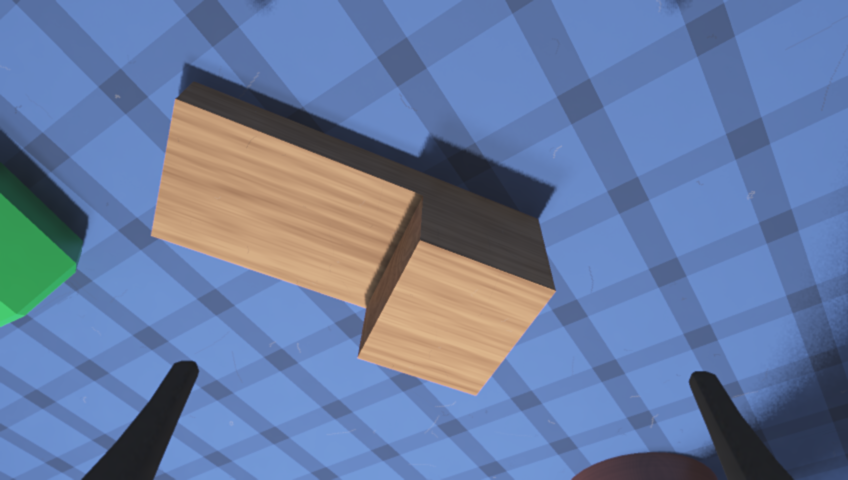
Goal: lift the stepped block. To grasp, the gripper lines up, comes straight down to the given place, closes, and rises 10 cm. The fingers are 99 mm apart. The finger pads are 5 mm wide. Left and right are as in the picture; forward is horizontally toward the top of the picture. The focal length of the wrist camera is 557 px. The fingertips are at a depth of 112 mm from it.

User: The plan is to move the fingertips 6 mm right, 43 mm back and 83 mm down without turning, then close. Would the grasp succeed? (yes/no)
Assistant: yes

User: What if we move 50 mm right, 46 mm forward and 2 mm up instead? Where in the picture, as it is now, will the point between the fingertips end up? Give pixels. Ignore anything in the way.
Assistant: (782, 180)

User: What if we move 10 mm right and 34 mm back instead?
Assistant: (480, 470)

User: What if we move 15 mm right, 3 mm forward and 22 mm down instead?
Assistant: (507, 291)

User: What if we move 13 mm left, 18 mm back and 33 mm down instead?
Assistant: (393, 320)
